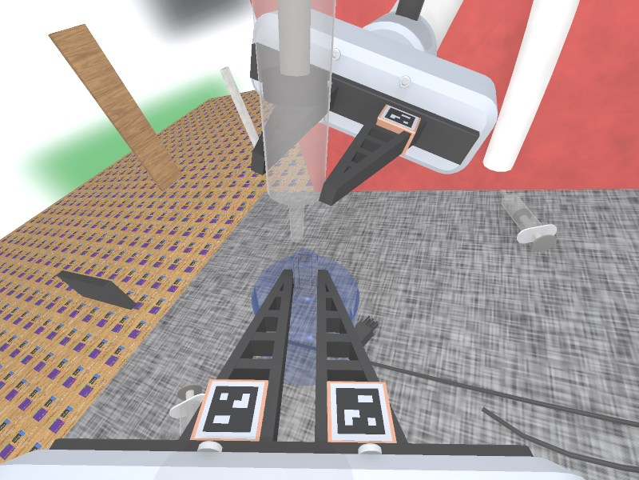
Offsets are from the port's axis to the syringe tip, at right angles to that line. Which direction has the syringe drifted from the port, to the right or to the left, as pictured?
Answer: It has drifted to the left.
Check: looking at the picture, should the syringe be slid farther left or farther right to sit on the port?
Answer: Farther right
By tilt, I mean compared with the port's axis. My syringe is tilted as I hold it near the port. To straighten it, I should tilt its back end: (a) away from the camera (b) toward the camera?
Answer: b
